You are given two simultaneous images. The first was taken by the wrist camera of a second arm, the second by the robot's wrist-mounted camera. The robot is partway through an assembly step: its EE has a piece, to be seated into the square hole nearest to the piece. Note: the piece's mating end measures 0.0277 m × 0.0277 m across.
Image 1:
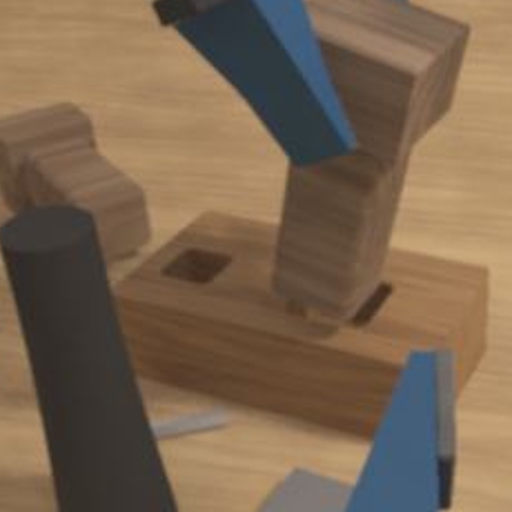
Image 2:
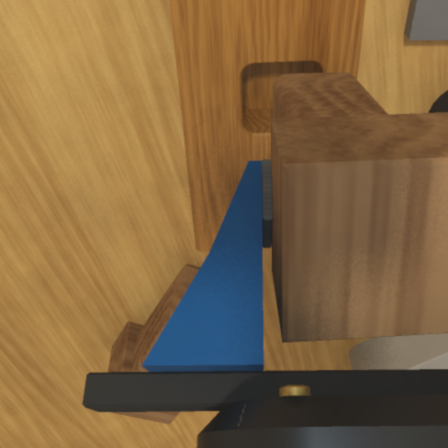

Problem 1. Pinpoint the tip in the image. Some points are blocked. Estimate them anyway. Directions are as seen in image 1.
(326, 283)
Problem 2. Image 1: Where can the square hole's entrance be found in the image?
(339, 297)
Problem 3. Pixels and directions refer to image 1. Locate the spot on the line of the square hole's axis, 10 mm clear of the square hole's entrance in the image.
(338, 271)
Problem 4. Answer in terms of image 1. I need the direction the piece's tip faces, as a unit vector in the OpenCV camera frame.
[-0.20, 0.75, 0.63]
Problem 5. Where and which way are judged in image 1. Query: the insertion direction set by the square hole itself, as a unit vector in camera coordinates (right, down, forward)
[0.01, 0.82, 0.58]
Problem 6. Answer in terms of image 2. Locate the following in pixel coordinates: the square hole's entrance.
(282, 99)
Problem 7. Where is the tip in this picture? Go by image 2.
(314, 113)
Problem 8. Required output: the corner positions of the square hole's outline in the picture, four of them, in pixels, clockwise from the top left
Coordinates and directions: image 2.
(241, 65), (324, 61), (319, 131), (243, 135)
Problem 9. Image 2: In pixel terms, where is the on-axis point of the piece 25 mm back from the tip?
(327, 140)
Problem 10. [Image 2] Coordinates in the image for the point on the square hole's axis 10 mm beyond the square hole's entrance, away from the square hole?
(285, 114)
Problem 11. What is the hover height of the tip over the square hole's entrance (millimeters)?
11
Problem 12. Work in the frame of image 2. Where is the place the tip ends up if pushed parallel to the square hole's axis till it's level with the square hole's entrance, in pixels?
(309, 97)
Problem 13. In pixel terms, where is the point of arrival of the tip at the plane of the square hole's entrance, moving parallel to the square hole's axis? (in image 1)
(328, 313)
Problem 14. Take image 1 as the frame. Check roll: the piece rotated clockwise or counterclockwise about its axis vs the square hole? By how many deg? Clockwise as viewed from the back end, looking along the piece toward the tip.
0.4 deg clockwise
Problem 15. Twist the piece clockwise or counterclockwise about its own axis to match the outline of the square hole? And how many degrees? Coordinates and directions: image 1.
0.4 deg counterclockwise
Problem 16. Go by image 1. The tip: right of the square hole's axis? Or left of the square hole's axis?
left
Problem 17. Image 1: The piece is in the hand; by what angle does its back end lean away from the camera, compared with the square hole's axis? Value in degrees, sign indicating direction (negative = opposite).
-5.8
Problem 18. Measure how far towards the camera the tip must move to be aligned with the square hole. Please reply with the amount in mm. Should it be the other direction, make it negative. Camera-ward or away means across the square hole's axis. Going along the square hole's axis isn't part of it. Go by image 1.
-9
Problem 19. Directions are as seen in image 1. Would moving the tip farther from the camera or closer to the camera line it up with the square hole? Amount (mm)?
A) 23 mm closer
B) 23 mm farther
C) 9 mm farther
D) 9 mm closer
C
